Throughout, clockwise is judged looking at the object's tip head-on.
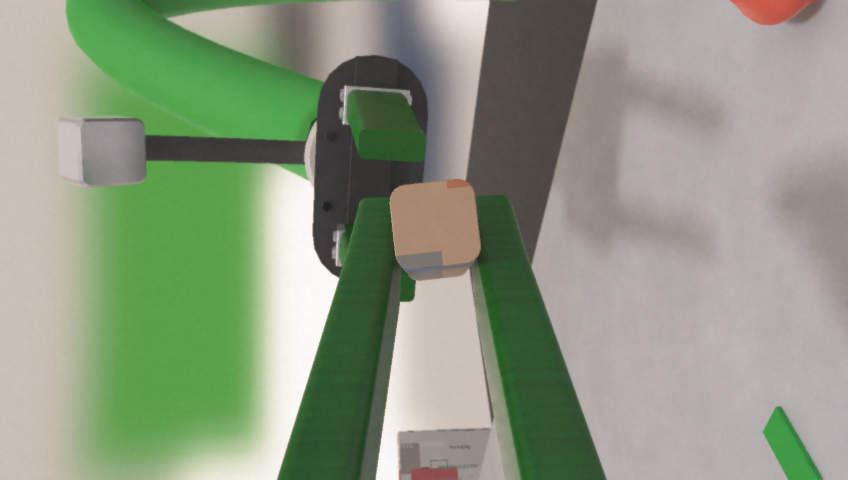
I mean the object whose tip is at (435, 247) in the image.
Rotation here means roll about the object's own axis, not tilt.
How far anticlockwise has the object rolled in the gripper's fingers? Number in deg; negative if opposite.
-5

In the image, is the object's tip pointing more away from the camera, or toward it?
Away

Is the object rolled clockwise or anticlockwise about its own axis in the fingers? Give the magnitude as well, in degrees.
Clockwise, 5 degrees
